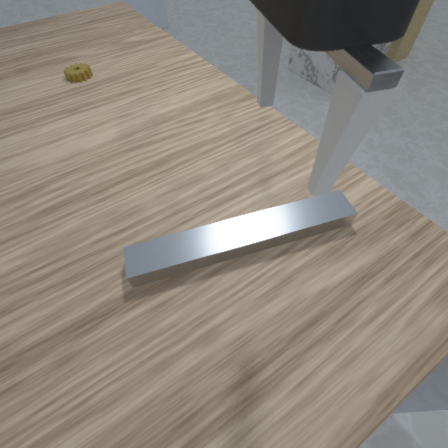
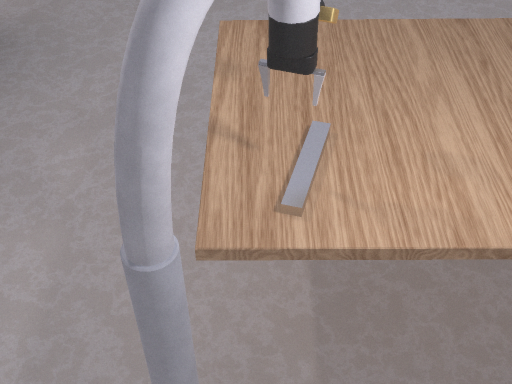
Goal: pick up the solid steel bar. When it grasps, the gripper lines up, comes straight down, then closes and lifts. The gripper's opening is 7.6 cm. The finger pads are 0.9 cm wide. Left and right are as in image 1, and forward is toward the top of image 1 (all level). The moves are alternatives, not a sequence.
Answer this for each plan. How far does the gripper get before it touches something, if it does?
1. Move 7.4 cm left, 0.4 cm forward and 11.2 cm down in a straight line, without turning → All the way
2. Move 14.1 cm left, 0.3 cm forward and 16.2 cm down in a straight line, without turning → About 20.0 cm
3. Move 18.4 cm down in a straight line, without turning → About 13.0 cm
